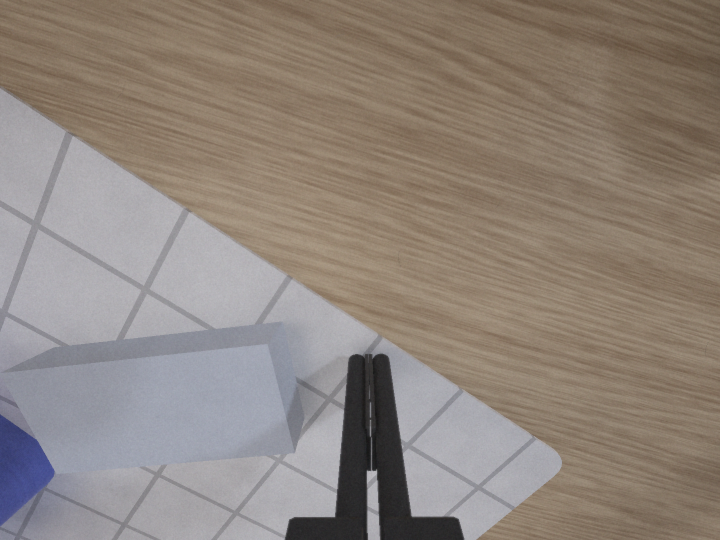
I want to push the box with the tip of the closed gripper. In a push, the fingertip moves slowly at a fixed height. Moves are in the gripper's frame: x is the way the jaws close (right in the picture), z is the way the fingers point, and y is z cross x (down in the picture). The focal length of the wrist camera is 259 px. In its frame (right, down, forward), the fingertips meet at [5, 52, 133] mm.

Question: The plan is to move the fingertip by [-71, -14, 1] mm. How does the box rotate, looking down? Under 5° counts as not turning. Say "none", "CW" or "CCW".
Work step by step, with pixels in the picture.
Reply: The push goes from [369, 371] to [226, 350].
In the picture, it goes mostly left.
The center of mass is at [169, 398]. Projected to the push's height, it's at [175, 391].
The push's line passes above the center of mass.
Pushing left, above the center of mass, turns it counterclockwise.
Answer: CCW
